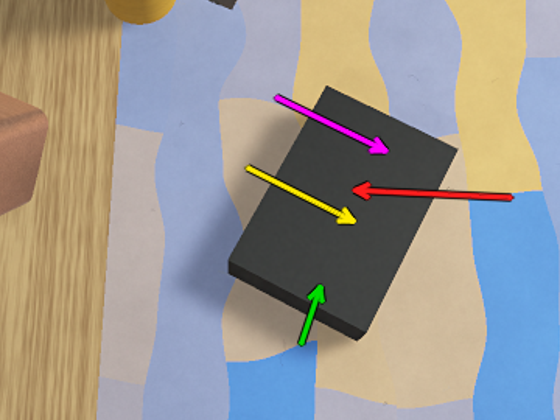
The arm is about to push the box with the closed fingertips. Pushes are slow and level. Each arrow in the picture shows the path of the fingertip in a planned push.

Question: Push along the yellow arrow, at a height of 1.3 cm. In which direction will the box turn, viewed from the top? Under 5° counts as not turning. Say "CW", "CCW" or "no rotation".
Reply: no rotation

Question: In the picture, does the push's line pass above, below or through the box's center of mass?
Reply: Through it

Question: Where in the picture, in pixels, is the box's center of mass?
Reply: (341, 212)

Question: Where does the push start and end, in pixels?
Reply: From (248, 168) to (352, 220)
